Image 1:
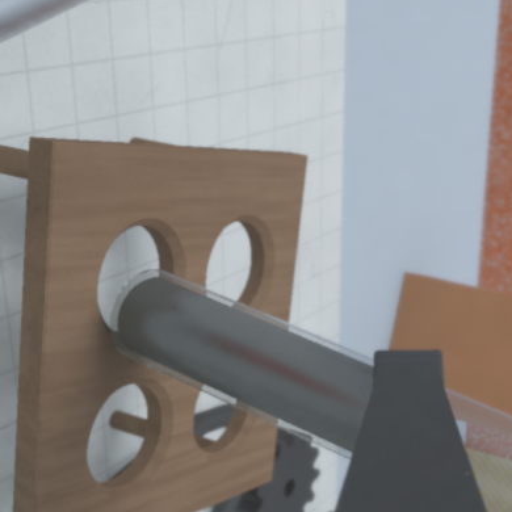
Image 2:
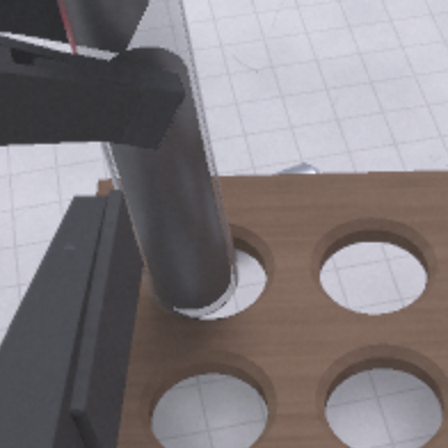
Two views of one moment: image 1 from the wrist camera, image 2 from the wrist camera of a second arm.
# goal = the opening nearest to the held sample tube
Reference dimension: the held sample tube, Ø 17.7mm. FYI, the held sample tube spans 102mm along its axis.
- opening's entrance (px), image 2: (211,269)
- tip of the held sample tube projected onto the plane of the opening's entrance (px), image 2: (194,289)
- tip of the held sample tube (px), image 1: (141,311)
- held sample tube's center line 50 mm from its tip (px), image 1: (354,405)
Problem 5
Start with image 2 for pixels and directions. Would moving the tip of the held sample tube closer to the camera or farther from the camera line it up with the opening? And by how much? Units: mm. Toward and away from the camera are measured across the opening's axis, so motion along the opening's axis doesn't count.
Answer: farther, 4 mm
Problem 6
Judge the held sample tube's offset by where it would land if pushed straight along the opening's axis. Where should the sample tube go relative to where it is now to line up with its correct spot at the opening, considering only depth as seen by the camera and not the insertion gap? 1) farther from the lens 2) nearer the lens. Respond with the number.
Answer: 1
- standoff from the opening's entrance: 2 mm
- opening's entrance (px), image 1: (144,282)
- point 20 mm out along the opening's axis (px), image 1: (229,304)
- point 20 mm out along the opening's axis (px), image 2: (203,199)
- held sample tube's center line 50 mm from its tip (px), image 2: (148,109)
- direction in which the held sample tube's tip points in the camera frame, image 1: [-0.85, -0.36, 0.38]
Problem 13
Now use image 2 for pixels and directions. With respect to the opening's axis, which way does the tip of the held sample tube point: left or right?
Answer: right
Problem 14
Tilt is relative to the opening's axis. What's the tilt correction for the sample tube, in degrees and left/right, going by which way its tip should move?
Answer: 4° left
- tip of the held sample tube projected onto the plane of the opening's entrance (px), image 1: (131,309)
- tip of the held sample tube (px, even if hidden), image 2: (193,281)
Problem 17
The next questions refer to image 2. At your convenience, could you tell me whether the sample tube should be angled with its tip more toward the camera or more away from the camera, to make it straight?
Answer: Toward
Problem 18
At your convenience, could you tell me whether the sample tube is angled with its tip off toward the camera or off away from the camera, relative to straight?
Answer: Away
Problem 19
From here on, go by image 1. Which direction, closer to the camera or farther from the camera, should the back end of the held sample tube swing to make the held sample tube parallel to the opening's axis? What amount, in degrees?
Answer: farther, 2°
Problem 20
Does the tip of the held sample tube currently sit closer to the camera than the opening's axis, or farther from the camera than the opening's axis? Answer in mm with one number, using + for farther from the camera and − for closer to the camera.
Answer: -2
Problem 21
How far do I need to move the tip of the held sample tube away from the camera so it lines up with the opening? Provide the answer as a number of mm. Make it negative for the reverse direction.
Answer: 2
